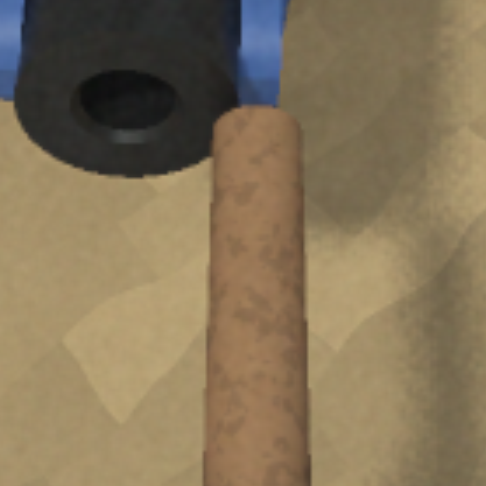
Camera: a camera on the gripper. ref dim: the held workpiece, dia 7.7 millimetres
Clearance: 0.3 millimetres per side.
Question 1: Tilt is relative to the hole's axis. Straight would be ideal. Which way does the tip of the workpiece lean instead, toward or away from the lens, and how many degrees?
Toward the lens, 3.2°

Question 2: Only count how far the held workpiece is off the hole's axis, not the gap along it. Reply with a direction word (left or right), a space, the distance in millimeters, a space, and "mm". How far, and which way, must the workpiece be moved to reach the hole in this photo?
left 11 mm
